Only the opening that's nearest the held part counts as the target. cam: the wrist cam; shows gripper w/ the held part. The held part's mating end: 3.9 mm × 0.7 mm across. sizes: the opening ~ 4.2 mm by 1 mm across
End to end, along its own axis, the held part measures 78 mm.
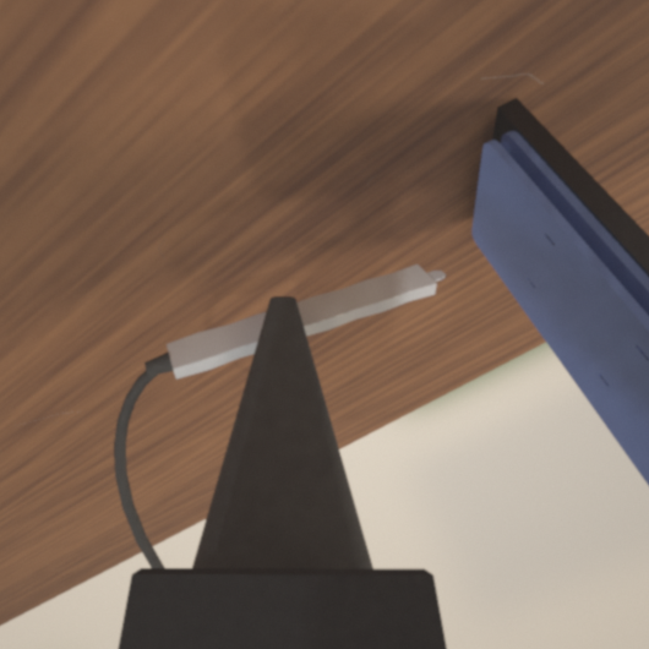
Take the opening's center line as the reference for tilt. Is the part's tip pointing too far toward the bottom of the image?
Yes
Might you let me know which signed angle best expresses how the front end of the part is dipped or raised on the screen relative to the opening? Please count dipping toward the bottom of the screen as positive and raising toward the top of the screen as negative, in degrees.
+6.2°
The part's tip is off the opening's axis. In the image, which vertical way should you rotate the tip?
Up
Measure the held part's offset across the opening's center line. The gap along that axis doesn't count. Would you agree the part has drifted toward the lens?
No
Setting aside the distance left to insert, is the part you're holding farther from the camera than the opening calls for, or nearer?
Farther
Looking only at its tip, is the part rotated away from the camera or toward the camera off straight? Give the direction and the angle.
Away from the camera, 19.8°
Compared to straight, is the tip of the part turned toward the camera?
No
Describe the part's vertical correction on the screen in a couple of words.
Move it down
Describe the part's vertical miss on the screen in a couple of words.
Too far up
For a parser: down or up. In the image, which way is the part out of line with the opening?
up
